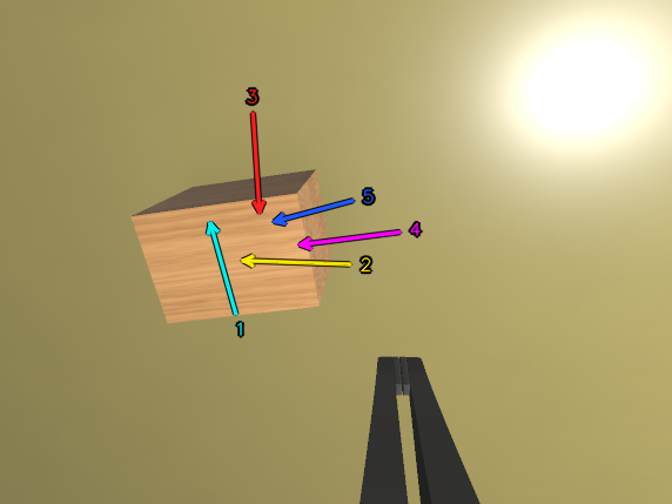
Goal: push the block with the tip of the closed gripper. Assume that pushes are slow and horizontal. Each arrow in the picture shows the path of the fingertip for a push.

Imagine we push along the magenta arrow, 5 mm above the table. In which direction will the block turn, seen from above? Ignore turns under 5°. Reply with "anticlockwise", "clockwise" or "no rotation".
clockwise
